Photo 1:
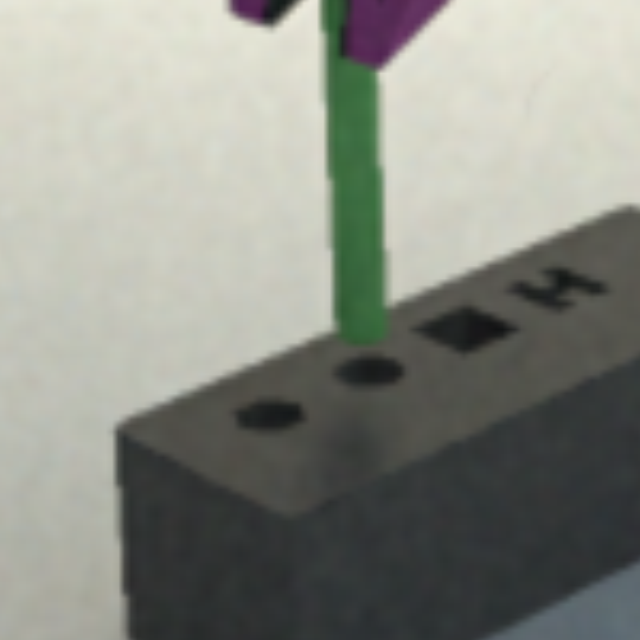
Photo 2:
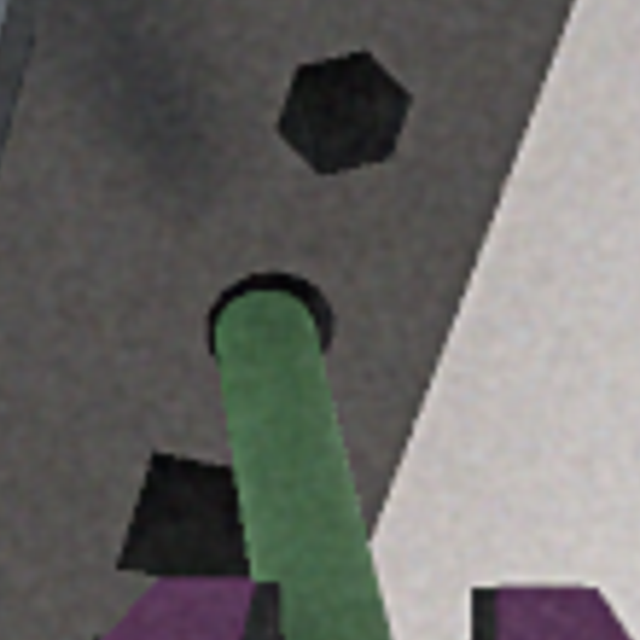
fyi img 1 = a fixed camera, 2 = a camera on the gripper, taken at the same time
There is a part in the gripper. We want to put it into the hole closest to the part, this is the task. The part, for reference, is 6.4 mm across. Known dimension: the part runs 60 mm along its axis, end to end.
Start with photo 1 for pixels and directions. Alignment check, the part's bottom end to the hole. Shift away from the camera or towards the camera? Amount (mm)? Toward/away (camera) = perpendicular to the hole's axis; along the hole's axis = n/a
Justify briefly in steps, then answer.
Photo 1: leading end at x=361, y=335, hole at x=369, y=371
Photo 2: leading end at x=264, y=332, hole at x=270, y=329
Let g be the gap along the axis, d the offset away from photo 1's camera, and s the offset to the right in photo 1
s ≈ -0.8 mm
In photo 1 it looks 4.3 mm out along the axis: 0.9 g + 0.44 d = 4.3
In photo 2 it looks 0.1 mm out along the axis: 0.48 g + 0.82 d + 0.31 s = 0.1
Solving: g = 6.4 mm, d = -3.3 mm
Answer: 3.3 mm away
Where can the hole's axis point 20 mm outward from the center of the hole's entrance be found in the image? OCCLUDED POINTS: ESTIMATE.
x=365, y=220
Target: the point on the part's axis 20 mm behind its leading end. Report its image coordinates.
x=355, y=183
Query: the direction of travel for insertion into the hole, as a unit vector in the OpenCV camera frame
[0.03, 0.94, 0.35]
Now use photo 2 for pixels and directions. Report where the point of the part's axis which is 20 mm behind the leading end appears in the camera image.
x=296, y=494
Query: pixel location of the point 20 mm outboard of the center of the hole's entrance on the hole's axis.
x=303, y=488
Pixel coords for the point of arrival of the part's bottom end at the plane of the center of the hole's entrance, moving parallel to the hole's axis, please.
x=255, y=285
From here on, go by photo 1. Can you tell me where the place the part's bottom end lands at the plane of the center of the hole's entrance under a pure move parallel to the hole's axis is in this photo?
x=363, y=384
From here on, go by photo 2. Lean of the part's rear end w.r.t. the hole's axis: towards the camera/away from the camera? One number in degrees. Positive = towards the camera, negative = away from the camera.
+1
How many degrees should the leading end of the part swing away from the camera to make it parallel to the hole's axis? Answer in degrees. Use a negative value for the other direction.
-1
